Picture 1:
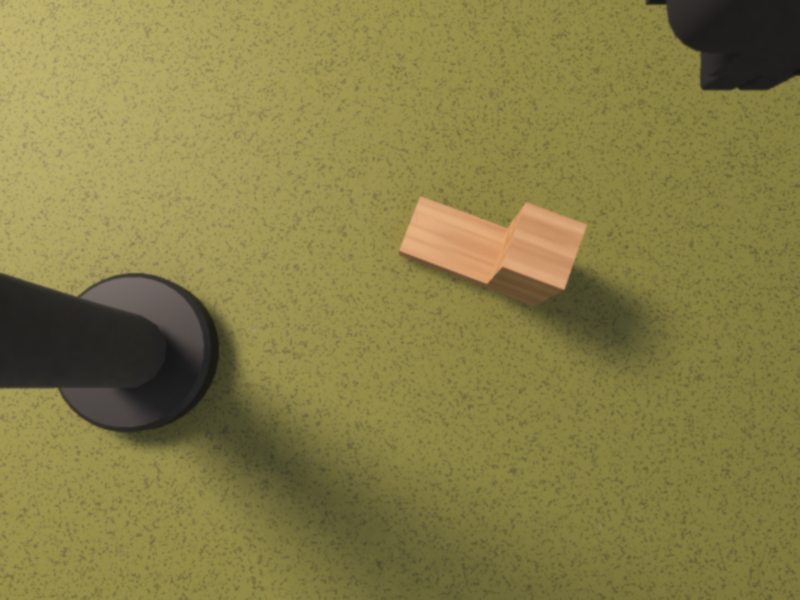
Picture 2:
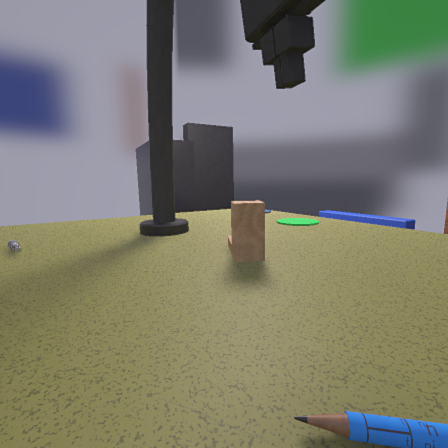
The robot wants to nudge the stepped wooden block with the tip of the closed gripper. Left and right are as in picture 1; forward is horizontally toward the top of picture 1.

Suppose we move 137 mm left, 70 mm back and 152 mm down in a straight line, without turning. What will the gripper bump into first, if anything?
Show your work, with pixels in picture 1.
Path of the gripper's tip: [735, 55] to [339, 324]
Height above the table: 188 mm to 36 mm
Nothing is in the way.
Answer: Nothing
